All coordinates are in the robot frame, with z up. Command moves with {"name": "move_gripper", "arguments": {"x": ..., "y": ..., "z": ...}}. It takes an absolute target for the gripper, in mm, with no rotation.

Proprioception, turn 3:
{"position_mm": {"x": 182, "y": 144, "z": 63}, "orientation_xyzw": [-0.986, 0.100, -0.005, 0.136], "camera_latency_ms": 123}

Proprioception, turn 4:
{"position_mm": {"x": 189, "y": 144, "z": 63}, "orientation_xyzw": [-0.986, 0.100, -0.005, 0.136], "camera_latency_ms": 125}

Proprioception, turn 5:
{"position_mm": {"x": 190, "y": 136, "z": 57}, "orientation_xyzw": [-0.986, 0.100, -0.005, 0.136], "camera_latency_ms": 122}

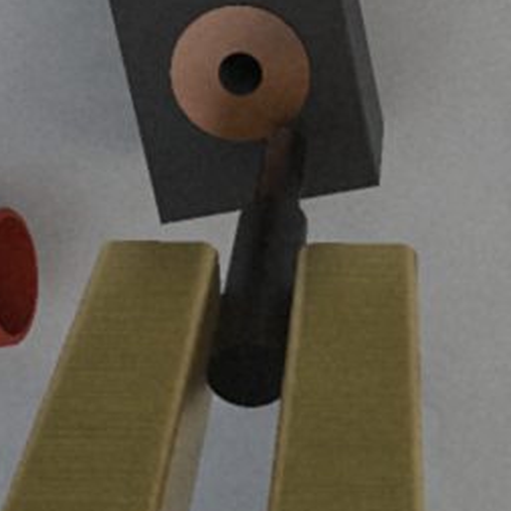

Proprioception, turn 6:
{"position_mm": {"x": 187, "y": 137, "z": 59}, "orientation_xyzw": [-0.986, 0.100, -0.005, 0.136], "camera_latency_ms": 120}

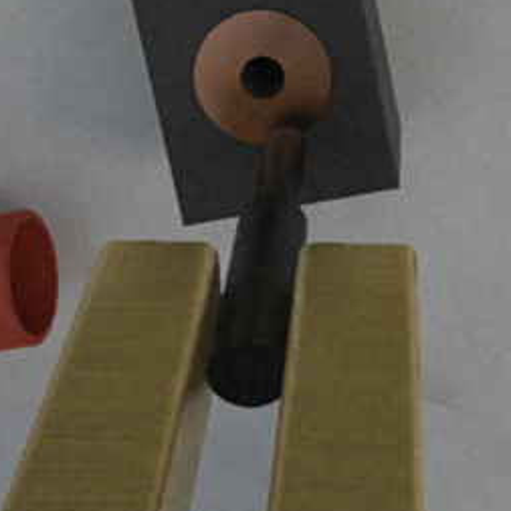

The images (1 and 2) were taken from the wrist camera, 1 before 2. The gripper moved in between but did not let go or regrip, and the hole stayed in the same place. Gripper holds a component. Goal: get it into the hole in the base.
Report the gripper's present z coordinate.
59 mm
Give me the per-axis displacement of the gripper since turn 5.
{"x": -3, "y": 1, "z": 2}
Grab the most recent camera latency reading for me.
120 ms
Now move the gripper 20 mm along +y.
{"name": "move_gripper", "arguments": {"x": 187, "y": 157, "z": 59}}
